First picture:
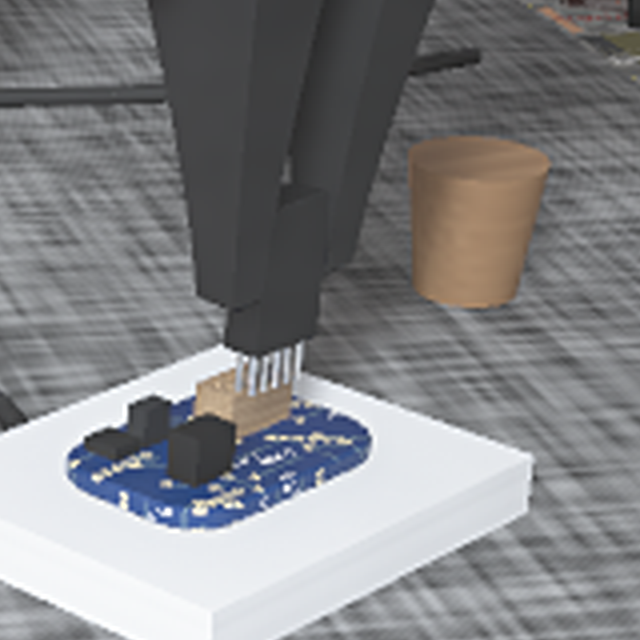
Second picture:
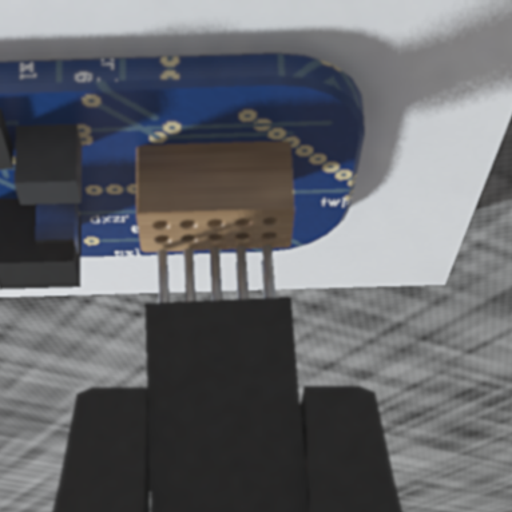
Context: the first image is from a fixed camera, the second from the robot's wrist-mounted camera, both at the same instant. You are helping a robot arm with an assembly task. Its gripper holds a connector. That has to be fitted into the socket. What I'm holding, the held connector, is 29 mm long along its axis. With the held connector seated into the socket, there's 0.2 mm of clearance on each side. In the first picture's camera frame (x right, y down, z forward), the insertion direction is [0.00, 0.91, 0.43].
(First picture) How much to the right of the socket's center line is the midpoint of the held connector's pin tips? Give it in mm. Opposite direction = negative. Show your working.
Tip at x=267, y=384, socket at x=245, y=377
Gap along the axis ≈ 0.3 mm
Pushed straight in, it lands at x=267, y=386
Its miss has a component of 22.7 px to the right
Scale that way ≈ 6.96 px/mm
Offset = 22.7 / 6.96 = 3.3 mm
Answer: +3.3
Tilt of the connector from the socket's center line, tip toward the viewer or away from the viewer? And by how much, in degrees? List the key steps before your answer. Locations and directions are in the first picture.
Tip at x=267, y=384
20 mm back along its center line: x=277, y=253
If it were straight, that would be at x=277, y=254
The difference has a component of 1.5 px away from the viewer
At about 2.46 px/mm, that's 1.5 / 2.46 = 0.6 mm
Its tail end leans asin(0.6 / 20) = 2° that way, so its tip points toward the viewer
Answer: 2 degrees toward
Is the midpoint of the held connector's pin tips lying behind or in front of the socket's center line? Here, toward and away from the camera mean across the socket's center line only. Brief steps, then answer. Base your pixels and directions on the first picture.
The first picture: tip at x=267, y=384, socket at x=245, y=377
The second picture: tip at x=214, y=256, socket at x=215, y=231
Let g be the gap along the axis, d the offset away from the first picture's camera, and s the offset to the right in the first picture
s ≈ 3.3 mm
In the first picture it looks -0.7 mm out along the axis: 0.92 g + 0.39 d = -0.7
In the second picture it looks -0.2 mm across the axis (right is positive): 0.8 d + 0.6 s = -0.2
Solving: g = 0.4 mm, d = -2.7 mm
Answer: in front
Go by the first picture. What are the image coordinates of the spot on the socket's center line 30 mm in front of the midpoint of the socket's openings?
x=260, y=182
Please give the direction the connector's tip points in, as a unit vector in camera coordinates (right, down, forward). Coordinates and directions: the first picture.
[-0.01, 0.92, 0.40]
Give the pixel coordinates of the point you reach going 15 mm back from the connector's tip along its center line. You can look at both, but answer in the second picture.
x=222, y=396
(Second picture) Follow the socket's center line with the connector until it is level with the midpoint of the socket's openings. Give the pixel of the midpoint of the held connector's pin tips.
x=214, y=253
